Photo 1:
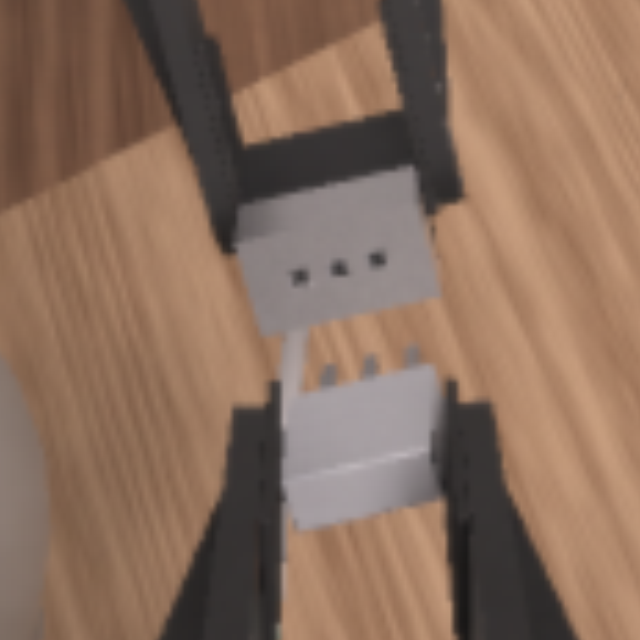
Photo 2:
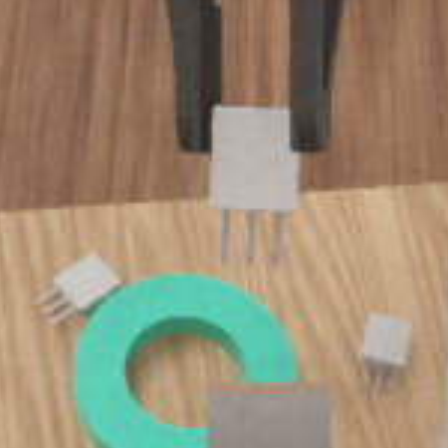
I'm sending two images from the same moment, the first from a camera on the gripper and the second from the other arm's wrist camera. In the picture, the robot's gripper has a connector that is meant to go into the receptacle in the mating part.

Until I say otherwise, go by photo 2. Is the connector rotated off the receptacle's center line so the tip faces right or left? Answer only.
Left

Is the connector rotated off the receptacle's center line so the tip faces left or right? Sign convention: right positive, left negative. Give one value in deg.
-2

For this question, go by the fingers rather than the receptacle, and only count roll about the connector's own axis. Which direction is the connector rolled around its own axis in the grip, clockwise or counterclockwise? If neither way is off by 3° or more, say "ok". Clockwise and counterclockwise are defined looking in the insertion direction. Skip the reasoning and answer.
Counterclockwise

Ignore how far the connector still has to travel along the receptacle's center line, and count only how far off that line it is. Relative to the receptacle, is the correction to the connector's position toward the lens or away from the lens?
Toward the lens

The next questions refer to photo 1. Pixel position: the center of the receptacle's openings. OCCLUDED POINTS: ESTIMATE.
(338, 270)

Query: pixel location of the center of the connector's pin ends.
(371, 360)

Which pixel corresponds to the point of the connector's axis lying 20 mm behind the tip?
(363, 485)

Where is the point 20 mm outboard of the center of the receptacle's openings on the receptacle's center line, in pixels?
(337, 373)

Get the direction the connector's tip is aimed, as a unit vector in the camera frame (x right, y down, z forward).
[0.04, -0.33, 0.94]

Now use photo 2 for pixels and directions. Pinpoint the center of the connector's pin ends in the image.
(250, 265)

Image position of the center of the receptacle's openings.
(268, 387)

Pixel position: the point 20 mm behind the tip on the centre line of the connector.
(256, 116)

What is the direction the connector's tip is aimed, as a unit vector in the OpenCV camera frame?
[-0.04, 1.00, 0.07]

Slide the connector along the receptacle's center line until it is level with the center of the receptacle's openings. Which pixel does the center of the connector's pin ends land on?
(250, 386)

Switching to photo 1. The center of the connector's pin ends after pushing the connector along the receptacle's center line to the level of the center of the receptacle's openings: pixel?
(369, 276)
